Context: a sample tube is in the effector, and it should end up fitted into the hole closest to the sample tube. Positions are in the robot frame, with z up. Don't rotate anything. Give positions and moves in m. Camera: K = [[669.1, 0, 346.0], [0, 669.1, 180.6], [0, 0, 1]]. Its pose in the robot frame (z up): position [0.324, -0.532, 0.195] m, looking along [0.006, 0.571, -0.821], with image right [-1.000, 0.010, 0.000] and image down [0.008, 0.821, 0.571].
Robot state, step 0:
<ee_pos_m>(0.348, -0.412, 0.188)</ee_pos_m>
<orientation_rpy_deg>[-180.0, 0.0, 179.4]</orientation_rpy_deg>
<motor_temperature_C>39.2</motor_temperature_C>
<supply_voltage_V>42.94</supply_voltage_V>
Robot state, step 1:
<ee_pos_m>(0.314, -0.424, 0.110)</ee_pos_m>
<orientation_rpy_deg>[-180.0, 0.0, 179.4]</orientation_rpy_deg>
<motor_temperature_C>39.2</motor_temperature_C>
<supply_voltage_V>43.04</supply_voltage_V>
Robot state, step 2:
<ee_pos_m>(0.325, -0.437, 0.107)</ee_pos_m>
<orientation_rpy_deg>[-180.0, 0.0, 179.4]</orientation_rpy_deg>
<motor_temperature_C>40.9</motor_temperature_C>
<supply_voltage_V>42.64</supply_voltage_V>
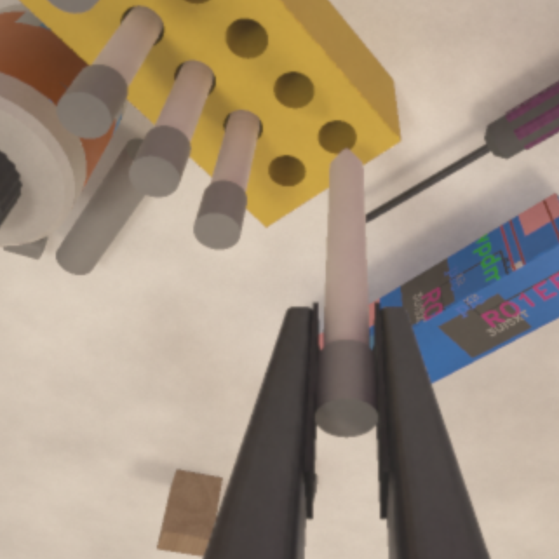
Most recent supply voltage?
42.64 V
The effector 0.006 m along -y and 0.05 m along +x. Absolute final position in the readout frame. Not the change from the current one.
(0.375, -0.443, 0.107)
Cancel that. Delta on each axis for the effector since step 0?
(-0.023, -0.025, -0.081)
